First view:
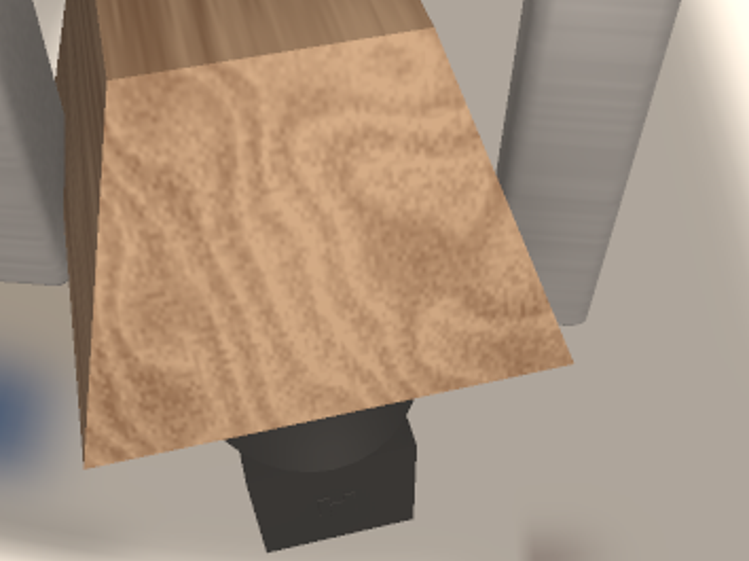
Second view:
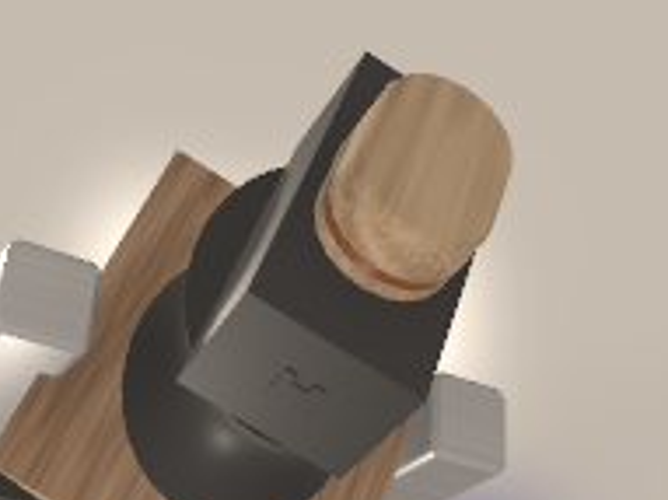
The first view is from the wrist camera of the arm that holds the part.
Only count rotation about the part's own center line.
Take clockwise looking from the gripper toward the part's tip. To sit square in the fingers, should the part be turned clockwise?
yes

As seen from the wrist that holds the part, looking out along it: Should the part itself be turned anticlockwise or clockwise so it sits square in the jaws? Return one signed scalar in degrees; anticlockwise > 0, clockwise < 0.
-19

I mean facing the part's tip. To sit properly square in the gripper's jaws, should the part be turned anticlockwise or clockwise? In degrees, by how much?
19° anticlockwise

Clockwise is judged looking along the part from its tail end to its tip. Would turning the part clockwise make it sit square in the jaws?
yes
